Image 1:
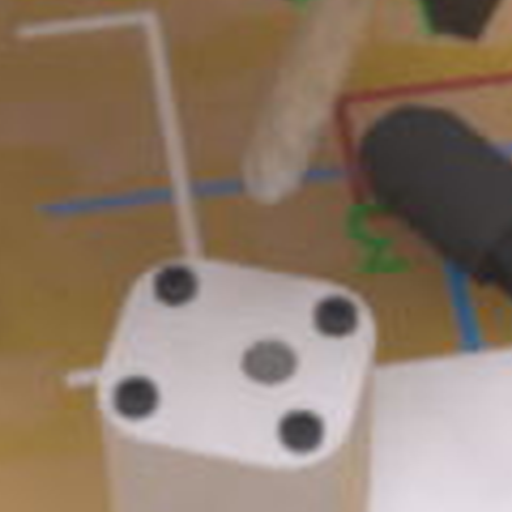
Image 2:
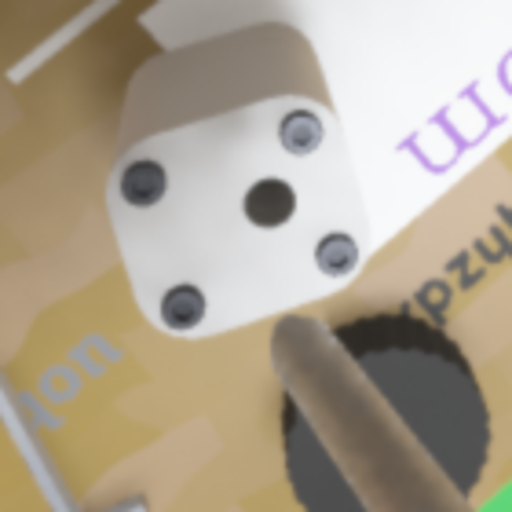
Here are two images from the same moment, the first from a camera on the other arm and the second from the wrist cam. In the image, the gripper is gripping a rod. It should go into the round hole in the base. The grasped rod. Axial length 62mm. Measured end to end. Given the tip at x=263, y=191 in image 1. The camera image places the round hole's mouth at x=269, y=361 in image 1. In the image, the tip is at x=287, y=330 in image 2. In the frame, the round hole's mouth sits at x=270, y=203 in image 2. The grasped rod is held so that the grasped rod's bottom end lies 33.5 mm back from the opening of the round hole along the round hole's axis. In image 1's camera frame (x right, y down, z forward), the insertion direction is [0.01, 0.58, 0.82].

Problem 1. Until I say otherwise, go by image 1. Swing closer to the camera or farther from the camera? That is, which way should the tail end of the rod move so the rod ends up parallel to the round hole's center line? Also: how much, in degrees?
8° farther
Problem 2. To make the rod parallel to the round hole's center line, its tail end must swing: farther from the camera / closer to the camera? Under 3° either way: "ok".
Farther
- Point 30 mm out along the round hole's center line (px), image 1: x=264, y=210
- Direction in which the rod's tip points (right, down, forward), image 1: [-0.23, 0.45, 0.86]
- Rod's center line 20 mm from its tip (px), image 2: x=362, y=433
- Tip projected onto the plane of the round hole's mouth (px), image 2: x=269, y=202
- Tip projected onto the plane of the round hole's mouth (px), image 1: x=269, y=361
